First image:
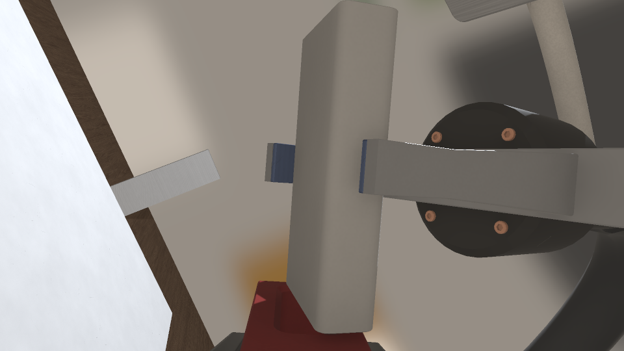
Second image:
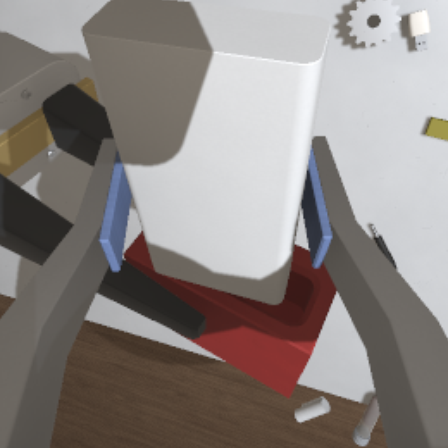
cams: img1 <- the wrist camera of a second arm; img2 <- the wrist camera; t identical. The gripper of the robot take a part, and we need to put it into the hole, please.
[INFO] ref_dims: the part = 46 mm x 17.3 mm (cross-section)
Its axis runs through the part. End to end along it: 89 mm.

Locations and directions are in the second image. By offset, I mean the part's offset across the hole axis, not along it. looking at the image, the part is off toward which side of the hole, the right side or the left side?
the left side

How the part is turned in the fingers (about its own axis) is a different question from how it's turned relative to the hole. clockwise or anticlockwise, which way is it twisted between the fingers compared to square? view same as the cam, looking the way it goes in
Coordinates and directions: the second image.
clockwise

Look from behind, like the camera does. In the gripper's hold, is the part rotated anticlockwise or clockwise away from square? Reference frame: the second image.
It's rotated clockwise by 19 degrees.

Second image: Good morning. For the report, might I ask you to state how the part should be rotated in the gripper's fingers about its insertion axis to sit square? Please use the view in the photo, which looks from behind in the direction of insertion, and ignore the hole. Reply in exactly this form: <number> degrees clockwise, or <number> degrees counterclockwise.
19 degrees counterclockwise

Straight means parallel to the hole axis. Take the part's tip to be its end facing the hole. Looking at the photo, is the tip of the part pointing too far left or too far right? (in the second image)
It's pointing too far right.

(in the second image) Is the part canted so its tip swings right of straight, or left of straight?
Right

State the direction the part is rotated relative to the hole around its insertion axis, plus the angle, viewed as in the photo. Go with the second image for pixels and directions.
counterclockwise, 12°

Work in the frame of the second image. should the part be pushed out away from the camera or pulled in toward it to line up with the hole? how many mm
pushed out away from the camera, 1.2 mm
